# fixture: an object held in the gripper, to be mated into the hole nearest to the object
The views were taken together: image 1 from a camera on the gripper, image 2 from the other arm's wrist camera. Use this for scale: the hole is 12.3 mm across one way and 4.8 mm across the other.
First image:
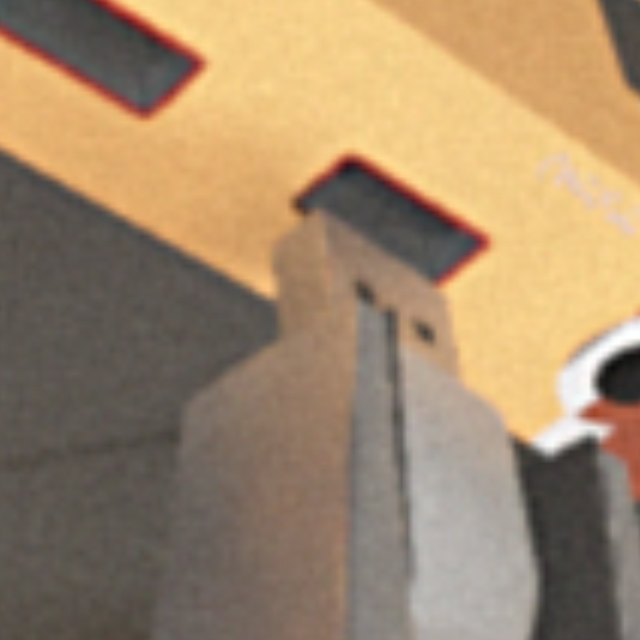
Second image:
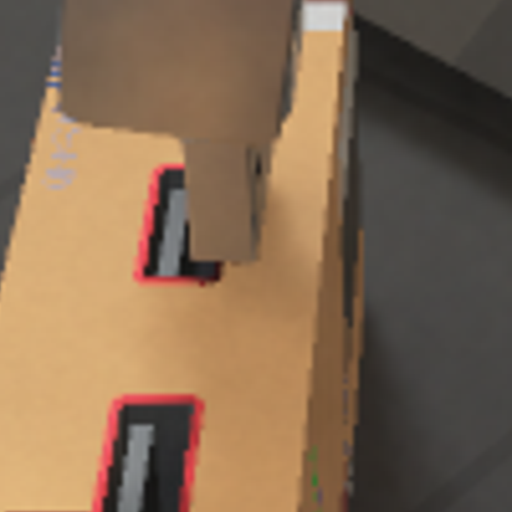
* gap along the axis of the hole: 1 mm
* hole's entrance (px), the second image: [186, 223]
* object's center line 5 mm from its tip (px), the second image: [229, 150]
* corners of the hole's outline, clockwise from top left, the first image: [297, 203], [350, 157], [485, 242], [433, 284]

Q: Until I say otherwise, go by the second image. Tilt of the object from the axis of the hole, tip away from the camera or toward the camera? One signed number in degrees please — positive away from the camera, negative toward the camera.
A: 3.0
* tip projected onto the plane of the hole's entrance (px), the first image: [356, 253]
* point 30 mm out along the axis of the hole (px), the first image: [477, 599]
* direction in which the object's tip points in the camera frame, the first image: [-0.11, -0.75, 0.65]
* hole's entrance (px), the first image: [393, 223]
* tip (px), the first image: [360, 269]

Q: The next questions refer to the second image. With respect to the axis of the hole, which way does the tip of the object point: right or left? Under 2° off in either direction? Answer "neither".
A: neither
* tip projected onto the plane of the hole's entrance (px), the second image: [234, 223]

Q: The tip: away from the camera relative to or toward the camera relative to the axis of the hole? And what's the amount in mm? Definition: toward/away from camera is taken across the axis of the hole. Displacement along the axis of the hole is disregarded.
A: 0 mm
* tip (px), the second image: [233, 206]

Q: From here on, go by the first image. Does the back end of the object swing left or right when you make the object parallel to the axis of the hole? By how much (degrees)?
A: right, 2.3°
